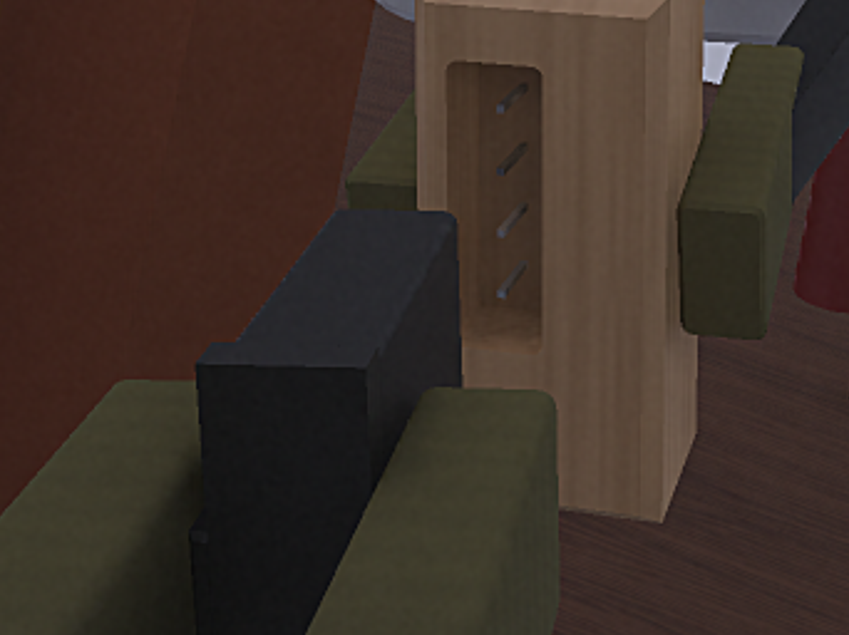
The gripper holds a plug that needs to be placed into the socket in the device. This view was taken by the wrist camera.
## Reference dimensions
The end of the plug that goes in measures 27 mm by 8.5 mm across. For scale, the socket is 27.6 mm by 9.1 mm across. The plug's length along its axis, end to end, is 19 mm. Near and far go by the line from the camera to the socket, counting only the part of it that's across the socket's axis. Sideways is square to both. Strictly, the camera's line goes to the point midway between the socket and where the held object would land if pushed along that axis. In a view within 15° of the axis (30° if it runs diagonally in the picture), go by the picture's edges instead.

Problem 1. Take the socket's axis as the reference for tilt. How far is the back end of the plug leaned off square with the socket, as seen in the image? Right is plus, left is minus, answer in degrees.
8°
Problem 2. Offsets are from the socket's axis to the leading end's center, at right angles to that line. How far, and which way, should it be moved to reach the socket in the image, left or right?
3.6 mm left
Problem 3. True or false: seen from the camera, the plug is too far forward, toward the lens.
True
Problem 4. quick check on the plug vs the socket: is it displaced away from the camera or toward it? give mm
toward the camera, 3.2 mm
